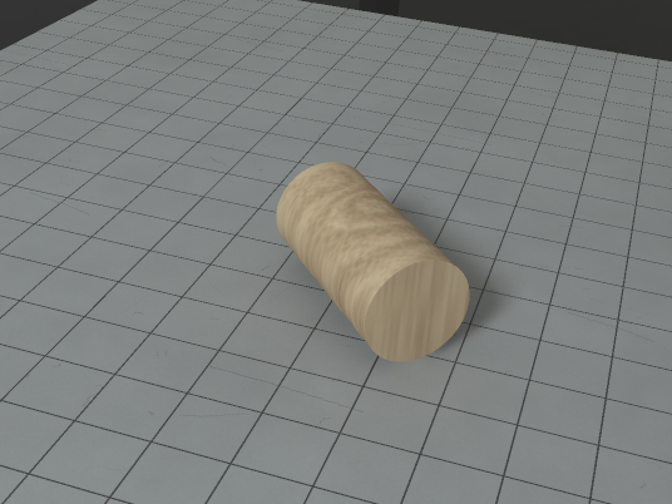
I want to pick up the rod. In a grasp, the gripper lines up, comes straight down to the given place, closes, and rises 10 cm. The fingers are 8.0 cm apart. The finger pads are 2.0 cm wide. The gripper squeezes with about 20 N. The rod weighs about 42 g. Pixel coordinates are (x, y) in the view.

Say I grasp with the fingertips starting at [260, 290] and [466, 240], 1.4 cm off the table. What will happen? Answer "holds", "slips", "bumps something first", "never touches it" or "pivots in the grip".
holds
